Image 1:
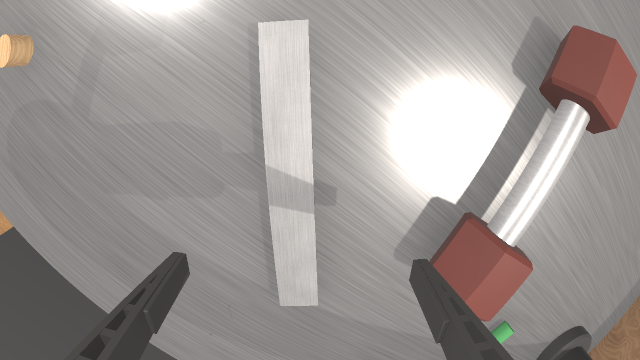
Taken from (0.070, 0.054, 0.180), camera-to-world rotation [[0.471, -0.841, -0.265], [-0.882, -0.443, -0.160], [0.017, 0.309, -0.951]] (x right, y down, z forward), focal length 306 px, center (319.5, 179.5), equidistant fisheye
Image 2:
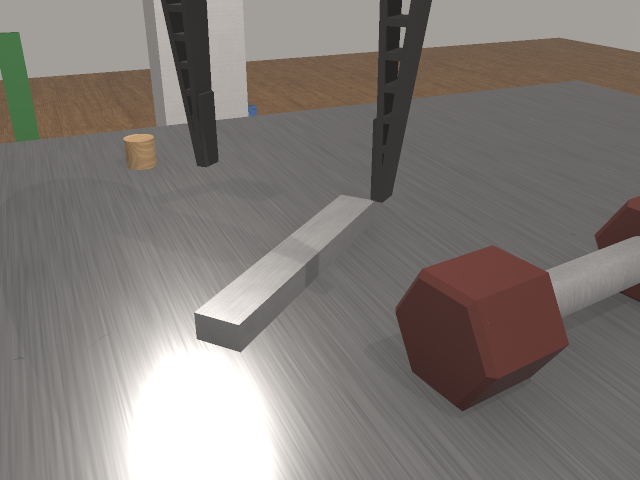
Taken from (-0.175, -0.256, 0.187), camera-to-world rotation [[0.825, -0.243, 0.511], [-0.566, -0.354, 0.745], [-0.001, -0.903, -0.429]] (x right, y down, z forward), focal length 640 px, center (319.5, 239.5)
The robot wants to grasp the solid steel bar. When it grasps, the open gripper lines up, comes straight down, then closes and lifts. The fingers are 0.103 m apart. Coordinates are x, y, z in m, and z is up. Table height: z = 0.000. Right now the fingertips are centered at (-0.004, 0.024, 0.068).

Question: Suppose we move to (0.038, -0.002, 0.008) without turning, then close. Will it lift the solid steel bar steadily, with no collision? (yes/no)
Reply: no
